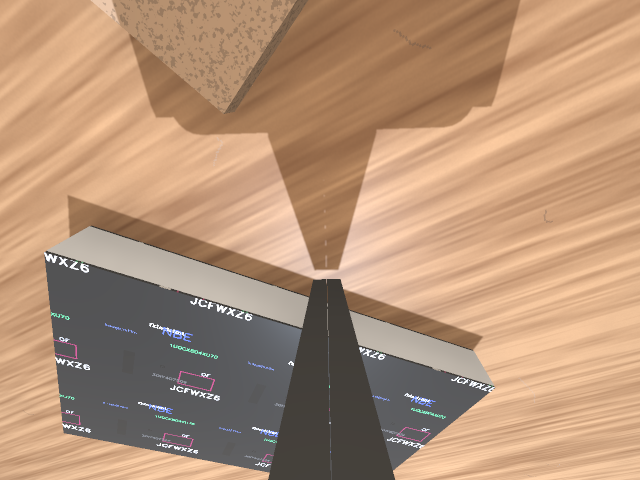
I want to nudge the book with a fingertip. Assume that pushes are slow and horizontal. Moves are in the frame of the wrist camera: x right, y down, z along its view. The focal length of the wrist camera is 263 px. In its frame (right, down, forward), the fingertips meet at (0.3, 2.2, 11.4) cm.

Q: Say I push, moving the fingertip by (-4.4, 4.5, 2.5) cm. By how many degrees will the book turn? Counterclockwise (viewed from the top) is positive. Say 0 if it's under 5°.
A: 16

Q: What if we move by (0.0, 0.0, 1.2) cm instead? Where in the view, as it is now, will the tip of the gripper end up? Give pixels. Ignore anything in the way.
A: (326, 286)

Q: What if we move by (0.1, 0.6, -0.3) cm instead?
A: (330, 306)
